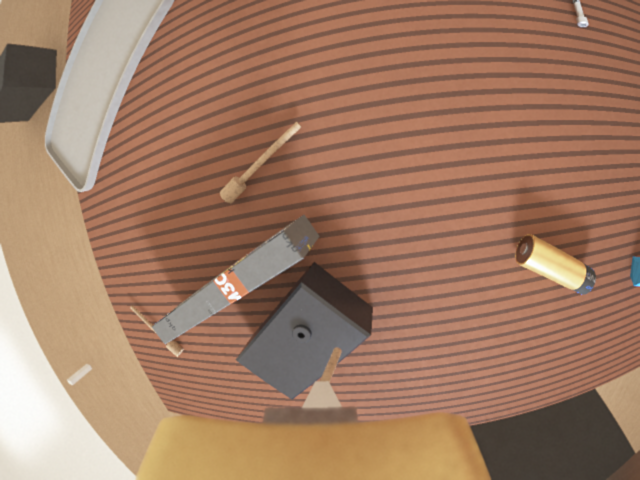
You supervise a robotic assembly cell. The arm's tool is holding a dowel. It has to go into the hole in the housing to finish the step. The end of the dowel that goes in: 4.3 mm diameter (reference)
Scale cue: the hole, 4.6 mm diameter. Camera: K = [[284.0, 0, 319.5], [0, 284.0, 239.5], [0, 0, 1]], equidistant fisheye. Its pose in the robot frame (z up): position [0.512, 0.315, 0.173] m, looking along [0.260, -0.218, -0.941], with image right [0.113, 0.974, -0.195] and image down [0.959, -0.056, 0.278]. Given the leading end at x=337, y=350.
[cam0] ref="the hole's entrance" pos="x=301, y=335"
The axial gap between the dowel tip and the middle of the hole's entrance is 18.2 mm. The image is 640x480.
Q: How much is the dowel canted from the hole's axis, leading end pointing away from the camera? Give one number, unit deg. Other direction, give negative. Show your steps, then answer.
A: If it were straight, the dowel would be seen about 39° from end-on
It's seen about 41° from end-on
Its tail end leans 41 - 39 = 2° away from the camera, so its leading end points towards the camera
=> -2
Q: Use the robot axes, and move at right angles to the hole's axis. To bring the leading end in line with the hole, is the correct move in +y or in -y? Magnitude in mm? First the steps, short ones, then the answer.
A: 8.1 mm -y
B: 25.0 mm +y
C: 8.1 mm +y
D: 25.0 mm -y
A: Move right ≈ -22.0 mm, along [0.37, 0.93, 0.00]
Move away from the camera ≈ 12.4 mm, along [0.93, -0.37, 0.00]
y: -22.0 × 0.93 + 12.4 × -0.37 = -25.0 mm
=> D
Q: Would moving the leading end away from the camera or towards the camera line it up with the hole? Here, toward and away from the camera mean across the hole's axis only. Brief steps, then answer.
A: Leading end at x=337, y=350, hole at x=301, y=335
Gap along the axis ≈ 18.2 mm
Pushed straight in, it lands at x=342, y=331
Its miss has a component of 16.8 px towards the camera
Scale that way ≈ 1.35 px/mm
Offset = 16.8 / 1.35 = 12.4 mm
=> away
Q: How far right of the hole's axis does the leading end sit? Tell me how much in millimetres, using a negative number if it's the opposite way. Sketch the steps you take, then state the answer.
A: Leading end at x=337, y=350, hole at x=301, y=335
Gap along the axis ≈ 18.2 mm
Pushed straight in, it lands at x=342, y=331
Its miss has a component of 37.6 px right
Scale that way ≈ 1.71 px/mm
Offset = 37.6 / 1.71 = 22.0 mm
=> +22.0
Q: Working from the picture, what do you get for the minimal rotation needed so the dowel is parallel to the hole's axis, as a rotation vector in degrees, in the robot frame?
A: [-6, 0, 0]
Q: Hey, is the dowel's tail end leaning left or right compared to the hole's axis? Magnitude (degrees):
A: left, 6°
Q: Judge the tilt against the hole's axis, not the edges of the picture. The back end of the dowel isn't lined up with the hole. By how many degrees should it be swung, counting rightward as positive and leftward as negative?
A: +6°
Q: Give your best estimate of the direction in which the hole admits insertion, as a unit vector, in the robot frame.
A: [0.00, 0.00, -1.00]
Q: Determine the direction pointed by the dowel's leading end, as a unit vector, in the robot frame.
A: [0.01, 0.10, -0.99]
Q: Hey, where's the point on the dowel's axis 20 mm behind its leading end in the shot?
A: x=327, y=376
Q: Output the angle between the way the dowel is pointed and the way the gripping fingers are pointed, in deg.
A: 18°
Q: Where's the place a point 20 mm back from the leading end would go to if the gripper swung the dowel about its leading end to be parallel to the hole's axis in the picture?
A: x=331, y=376
